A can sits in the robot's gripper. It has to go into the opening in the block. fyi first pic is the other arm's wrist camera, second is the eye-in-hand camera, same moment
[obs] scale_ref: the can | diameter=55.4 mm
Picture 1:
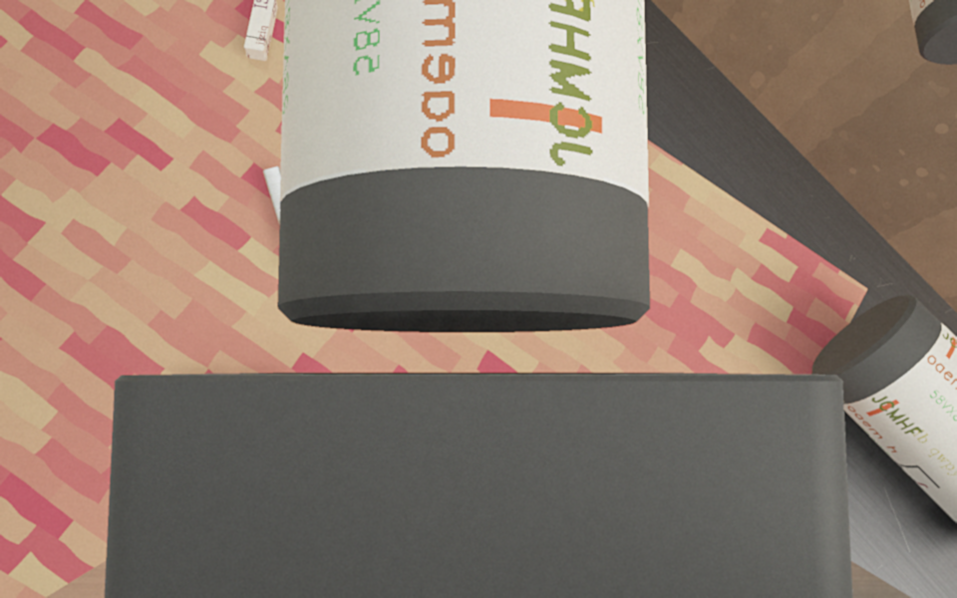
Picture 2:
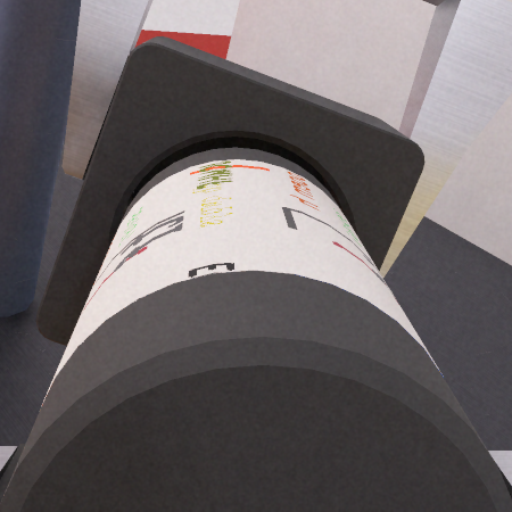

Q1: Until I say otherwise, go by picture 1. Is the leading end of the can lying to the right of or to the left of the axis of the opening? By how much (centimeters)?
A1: 0.02 cm right
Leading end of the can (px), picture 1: [464, 324]
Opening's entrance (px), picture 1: [463, 373]
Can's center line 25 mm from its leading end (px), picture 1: [464, 164]
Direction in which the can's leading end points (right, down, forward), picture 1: [0.00, 1.00, -0.10]
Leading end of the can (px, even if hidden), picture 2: [233, 263]
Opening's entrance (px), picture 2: [233, 254]
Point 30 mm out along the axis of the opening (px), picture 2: [237, 297]
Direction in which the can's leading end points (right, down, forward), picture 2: [-0.03, -0.20, 0.98]
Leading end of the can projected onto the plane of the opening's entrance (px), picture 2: [232, 254]
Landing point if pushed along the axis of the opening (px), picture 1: [464, 373]
